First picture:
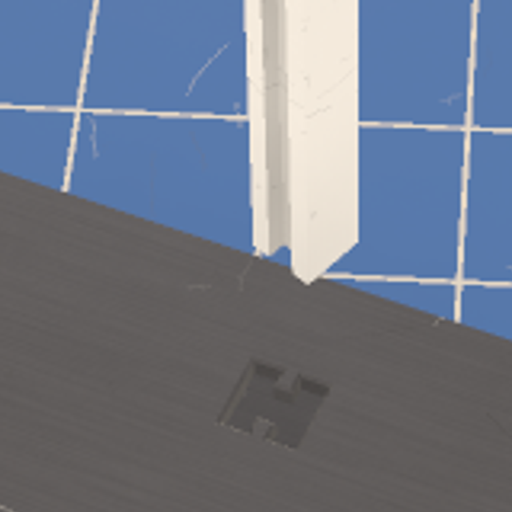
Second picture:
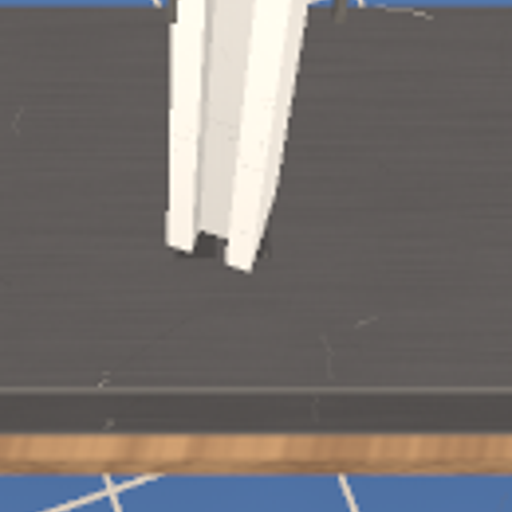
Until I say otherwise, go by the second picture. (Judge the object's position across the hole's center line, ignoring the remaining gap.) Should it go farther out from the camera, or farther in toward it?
Farther out from the camera, 6.7 mm.
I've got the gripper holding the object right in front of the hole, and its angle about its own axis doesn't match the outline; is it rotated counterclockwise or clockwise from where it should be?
It's rotated 19° clockwise from where it should be.
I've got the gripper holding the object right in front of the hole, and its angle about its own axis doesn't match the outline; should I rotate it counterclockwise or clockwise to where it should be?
Rotate it 19° counterclockwise.
